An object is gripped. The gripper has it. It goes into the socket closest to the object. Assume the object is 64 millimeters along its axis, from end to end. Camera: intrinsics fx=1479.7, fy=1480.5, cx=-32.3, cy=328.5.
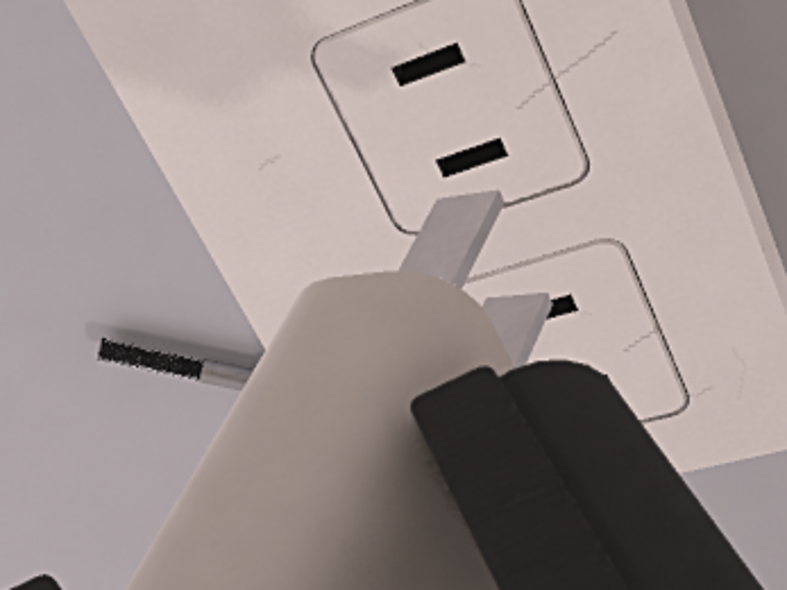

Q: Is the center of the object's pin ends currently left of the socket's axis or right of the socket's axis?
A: Right

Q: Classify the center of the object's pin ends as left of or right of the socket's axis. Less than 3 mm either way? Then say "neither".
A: Right

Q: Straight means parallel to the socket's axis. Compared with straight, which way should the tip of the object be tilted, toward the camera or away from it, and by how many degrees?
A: Away from the camera, 7.3°

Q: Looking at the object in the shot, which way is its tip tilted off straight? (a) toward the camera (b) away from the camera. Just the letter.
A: a

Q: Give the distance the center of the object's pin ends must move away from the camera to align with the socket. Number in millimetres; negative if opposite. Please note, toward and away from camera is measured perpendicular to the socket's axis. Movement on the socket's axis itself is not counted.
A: -1.1

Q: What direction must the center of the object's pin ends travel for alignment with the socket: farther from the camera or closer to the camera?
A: Closer

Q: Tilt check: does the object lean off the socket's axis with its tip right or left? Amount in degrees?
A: 17.9° right

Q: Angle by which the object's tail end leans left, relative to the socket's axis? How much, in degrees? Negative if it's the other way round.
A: 17.9

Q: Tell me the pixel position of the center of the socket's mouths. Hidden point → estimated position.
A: (450, 112)

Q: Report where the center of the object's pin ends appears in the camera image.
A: (496, 249)

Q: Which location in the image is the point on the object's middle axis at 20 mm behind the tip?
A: (426, 391)

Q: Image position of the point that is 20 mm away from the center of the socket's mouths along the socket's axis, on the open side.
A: (448, 210)

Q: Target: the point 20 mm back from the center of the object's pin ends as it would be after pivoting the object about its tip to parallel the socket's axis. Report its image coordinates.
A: (500, 378)

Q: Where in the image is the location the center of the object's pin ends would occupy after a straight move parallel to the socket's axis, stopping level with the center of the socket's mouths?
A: (492, 118)
